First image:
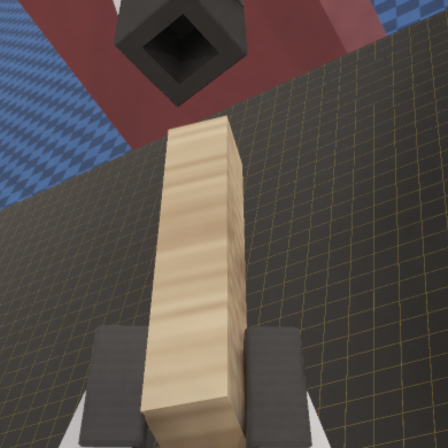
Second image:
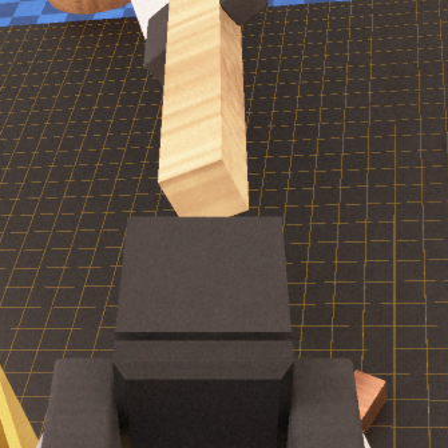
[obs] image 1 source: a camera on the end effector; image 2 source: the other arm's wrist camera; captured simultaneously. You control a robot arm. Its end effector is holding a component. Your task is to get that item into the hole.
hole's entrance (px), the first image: (180, 50)
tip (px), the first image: (206, 147)
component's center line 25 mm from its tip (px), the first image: (203, 224)
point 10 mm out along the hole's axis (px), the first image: (179, 72)
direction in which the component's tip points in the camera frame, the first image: [0.00, -0.66, 0.75]
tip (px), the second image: (204, 196)
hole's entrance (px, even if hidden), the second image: (205, 272)
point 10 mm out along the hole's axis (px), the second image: (205, 229)
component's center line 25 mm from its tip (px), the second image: (204, 115)
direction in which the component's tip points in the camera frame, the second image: [0.00, 0.71, -0.70]
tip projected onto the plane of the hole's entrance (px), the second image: (202, 312)
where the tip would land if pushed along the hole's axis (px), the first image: (205, 73)
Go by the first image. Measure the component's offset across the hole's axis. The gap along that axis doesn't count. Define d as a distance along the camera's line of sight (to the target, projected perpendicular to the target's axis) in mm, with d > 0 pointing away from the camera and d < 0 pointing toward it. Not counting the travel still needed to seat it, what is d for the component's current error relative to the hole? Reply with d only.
6
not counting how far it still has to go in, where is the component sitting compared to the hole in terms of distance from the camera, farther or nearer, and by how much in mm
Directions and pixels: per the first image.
farther, 6 mm
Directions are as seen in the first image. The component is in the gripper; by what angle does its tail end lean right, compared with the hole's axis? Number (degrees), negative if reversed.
-1
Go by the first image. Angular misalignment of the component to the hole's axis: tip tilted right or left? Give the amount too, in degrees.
1° right
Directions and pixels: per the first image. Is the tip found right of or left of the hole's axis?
right
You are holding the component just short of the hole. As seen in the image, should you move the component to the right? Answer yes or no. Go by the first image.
No
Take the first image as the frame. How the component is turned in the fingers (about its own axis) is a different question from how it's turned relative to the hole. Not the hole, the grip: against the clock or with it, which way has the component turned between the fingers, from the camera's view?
against
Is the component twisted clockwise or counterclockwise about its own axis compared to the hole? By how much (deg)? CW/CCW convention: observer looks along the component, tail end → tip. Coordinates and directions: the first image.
24° clockwise
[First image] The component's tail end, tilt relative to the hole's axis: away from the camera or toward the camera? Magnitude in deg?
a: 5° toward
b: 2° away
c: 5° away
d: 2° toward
d
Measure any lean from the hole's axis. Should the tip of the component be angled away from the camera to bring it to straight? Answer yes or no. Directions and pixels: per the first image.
no
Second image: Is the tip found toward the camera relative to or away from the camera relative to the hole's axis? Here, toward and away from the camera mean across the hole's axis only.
away
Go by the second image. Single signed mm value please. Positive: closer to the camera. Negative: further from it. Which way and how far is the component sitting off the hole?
-8
